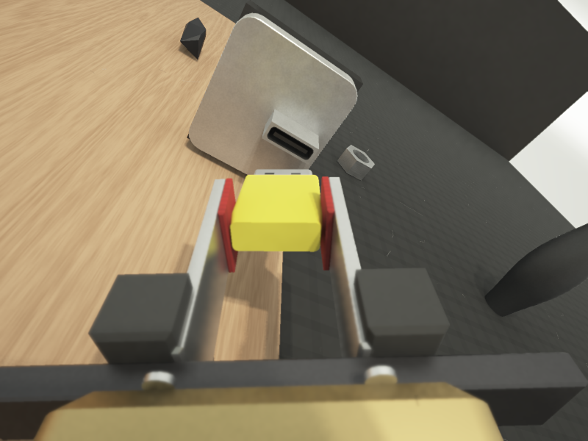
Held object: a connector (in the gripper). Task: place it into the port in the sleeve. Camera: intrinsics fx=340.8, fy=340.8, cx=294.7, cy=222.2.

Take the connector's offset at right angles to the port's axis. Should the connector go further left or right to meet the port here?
right

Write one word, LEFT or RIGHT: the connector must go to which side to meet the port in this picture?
RIGHT

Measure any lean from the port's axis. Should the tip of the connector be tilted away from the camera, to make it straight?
No

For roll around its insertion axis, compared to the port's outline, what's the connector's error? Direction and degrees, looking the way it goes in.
Counterclockwise 31.8°
